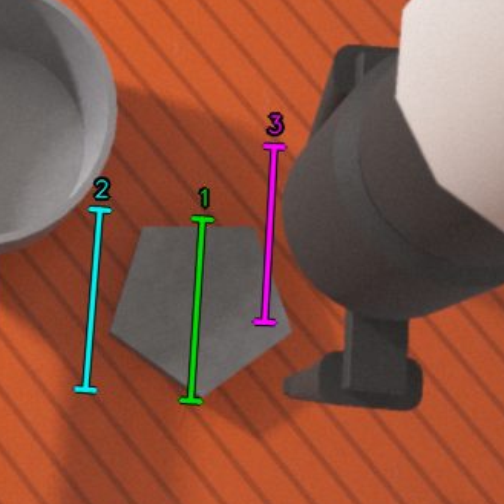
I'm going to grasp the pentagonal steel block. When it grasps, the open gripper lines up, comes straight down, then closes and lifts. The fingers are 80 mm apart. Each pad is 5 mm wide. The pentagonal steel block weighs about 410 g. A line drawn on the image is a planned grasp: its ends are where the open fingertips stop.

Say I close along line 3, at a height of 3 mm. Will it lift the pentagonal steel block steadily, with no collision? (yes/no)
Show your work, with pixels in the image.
Open fingertips: (264, 322) and (274, 146)
Way in: a finger hits the pentagonal steel block at (277, 320).
Answer: no
